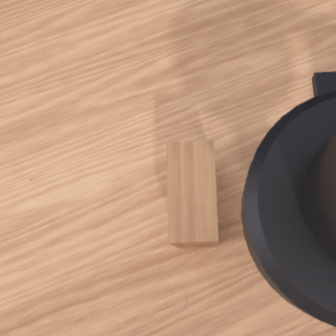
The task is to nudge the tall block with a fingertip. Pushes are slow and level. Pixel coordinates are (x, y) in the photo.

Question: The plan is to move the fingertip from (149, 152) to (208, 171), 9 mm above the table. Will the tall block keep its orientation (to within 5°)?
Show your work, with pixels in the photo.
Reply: In the photo, it goes mostly right.
The center of mass is at (195, 199). Projected to the push's height, it's at (197, 204).
The push's line passes above the center of mass.
Pushing right, above the center of mass, turns it clockwise.
Answer: No
